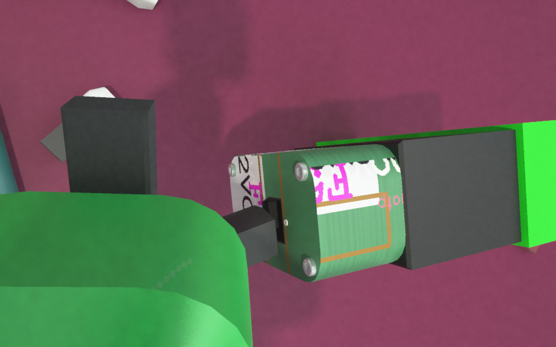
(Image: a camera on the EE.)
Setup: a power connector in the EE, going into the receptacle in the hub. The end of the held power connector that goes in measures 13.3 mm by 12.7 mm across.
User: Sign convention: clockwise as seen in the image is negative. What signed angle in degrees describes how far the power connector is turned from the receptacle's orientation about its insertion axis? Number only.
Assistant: -22
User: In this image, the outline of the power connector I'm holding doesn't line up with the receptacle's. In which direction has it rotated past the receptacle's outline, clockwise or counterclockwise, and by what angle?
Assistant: Clockwise, 22°.
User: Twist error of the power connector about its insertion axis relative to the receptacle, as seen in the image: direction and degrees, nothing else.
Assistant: clockwise 22°
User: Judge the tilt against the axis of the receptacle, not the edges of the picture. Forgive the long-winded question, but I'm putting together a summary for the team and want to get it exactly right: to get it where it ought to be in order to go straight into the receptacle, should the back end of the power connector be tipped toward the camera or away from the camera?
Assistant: Toward
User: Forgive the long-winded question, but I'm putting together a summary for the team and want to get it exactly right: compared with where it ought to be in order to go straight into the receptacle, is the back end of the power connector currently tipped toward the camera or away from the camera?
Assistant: Away
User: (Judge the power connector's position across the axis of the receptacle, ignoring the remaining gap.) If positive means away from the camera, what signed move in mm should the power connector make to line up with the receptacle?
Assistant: +8 mm
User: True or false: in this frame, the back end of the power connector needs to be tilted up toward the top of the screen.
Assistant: True
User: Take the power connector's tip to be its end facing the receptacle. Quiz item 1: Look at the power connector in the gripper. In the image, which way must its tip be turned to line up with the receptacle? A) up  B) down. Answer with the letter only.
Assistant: B
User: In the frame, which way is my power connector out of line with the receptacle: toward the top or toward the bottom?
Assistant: bottom
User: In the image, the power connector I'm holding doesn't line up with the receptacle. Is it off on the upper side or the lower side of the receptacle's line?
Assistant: lower
